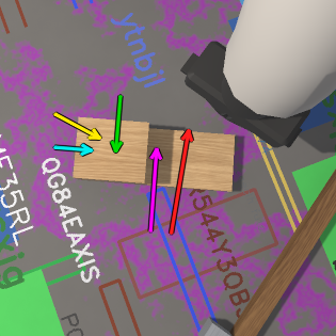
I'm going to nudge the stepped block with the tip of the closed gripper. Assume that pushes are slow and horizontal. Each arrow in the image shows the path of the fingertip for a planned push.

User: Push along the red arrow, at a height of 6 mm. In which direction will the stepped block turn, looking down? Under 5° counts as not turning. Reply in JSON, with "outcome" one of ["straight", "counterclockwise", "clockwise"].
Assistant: {"outcome": "counterclockwise"}
